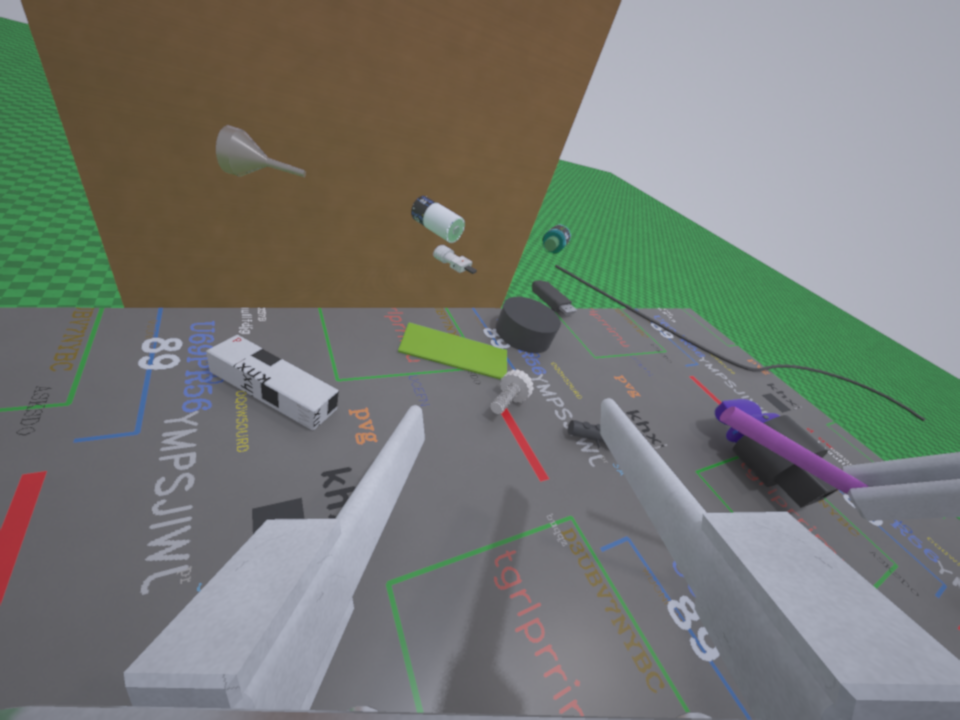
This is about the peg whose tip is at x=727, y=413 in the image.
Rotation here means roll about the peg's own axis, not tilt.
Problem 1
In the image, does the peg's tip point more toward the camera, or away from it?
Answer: toward
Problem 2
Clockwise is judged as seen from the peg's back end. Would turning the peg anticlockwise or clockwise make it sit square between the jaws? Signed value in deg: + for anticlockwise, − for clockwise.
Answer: +20
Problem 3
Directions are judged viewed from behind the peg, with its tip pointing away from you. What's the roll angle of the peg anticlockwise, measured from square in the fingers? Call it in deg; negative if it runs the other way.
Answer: -20
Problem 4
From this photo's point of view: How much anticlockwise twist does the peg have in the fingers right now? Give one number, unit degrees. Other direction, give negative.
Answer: +20
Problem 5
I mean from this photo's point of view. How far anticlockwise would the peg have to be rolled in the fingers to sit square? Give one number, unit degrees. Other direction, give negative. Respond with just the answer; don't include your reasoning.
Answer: -20
